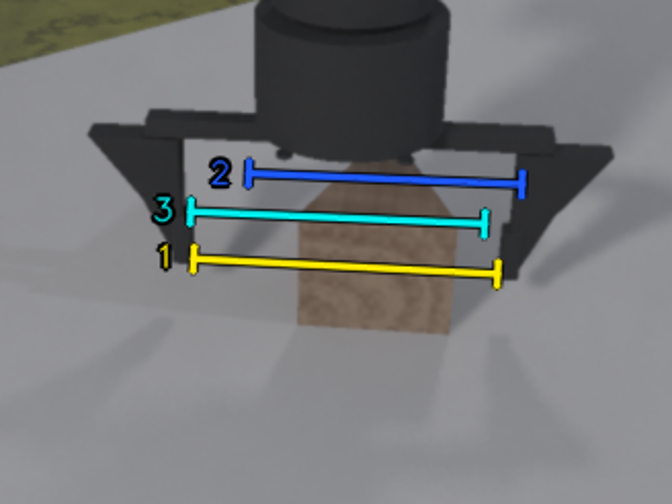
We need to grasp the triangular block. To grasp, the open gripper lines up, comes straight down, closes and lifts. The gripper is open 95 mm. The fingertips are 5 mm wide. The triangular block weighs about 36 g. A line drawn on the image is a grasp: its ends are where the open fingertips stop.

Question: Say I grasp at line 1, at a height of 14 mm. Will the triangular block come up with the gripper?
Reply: Yes.
